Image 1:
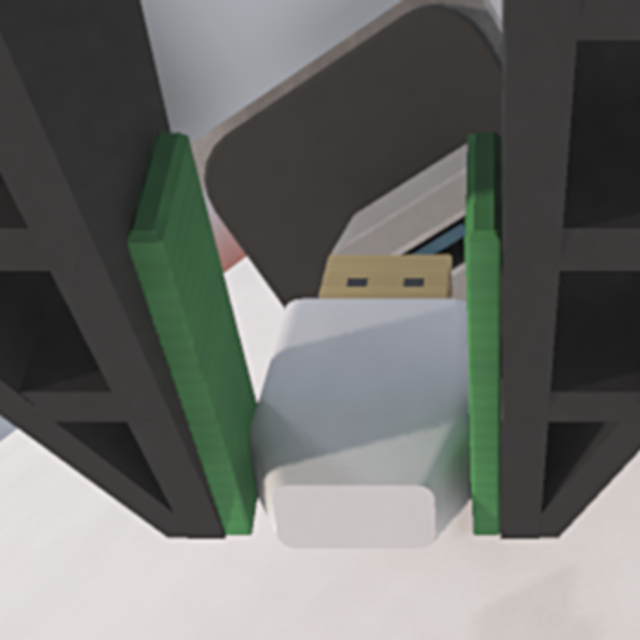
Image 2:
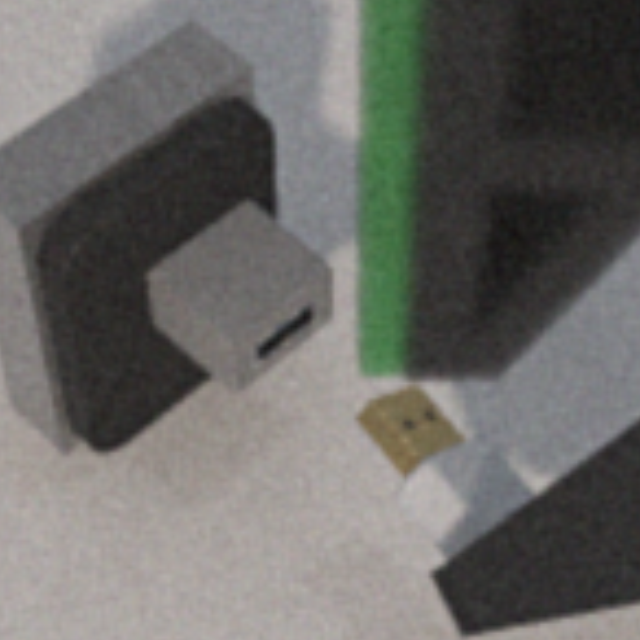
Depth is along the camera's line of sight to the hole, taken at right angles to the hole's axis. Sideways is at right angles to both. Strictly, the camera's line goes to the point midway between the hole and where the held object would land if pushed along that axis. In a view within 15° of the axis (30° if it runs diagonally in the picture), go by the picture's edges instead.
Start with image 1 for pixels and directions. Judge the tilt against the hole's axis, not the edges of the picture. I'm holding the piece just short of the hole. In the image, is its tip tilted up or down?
Up
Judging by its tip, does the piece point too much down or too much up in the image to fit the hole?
up
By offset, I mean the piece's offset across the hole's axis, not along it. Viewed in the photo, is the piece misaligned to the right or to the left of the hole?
Left
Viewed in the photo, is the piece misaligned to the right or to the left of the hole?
Left
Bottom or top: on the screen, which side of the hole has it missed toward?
top
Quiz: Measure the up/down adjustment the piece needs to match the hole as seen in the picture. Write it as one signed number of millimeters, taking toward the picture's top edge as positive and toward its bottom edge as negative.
-4 mm
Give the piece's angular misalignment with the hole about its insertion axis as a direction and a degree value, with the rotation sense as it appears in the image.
clockwise 32 deg
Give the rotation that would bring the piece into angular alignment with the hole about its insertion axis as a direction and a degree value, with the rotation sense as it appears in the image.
anticlockwise 32 deg
